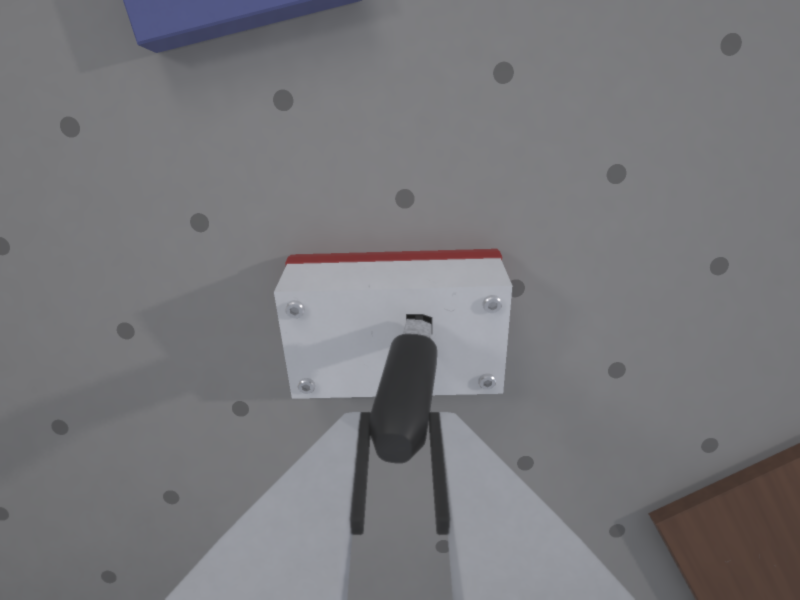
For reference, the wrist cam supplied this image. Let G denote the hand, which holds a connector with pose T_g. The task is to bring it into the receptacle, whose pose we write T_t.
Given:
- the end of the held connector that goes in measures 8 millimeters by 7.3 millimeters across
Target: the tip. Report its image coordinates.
[419, 331]

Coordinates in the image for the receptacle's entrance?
[419, 326]

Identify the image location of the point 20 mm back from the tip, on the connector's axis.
[410, 372]

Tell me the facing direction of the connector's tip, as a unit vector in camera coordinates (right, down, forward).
[0.15, -0.47, 0.87]

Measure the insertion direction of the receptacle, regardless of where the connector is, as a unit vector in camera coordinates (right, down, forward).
[0.00, -0.48, 0.88]

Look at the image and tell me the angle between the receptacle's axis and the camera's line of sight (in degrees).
32

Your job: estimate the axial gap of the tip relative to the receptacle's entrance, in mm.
2.8

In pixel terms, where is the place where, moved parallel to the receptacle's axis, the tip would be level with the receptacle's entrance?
[418, 326]

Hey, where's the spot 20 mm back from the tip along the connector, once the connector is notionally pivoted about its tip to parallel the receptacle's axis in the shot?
[421, 372]

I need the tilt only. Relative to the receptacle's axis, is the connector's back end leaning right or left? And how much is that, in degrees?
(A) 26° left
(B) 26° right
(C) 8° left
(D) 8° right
C

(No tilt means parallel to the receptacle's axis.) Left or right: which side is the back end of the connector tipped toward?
Left

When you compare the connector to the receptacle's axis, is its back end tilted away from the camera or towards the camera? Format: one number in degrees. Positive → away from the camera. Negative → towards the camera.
-1

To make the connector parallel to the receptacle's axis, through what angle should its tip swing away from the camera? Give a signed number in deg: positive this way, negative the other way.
-1
